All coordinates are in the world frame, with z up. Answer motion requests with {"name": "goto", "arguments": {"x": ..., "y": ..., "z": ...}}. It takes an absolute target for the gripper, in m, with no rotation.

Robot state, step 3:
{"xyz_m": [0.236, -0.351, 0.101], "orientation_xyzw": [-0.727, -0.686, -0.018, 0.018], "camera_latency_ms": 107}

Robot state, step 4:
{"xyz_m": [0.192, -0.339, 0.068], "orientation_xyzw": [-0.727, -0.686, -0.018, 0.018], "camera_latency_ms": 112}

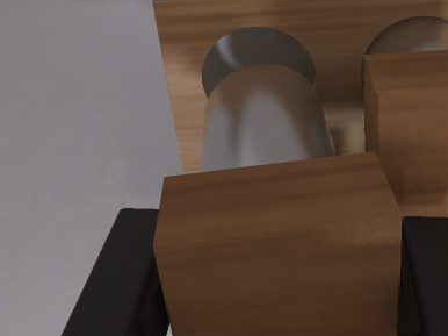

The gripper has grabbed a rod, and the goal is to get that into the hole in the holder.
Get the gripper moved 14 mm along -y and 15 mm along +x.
{"name": "goto", "arguments": {"x": 0.207, "y": -0.353, "z": 0.068}}
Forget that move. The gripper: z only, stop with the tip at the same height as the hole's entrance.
{"name": "goto", "arguments": {"x": 0.192, "y": -0.339, "z": 0.060}}
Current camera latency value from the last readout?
112 ms
